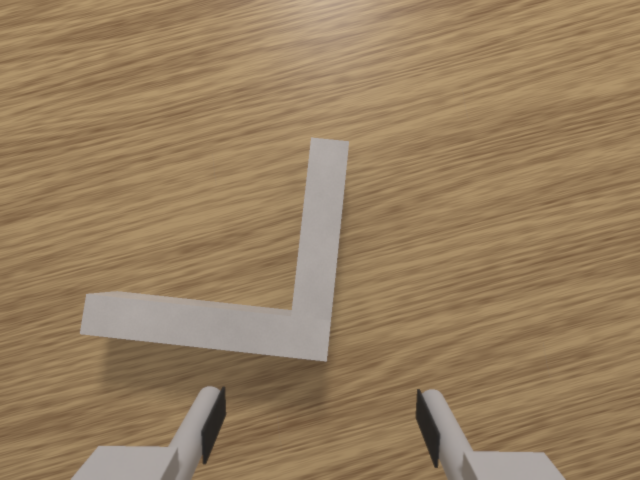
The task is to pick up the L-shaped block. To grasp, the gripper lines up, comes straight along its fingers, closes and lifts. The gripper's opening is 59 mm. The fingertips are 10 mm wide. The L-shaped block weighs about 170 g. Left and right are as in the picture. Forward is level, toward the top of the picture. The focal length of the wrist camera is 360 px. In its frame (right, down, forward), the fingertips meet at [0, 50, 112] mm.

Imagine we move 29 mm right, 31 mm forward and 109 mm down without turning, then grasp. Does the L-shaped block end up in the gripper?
No.

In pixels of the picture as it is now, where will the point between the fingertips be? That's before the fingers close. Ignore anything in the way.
[367, 286]
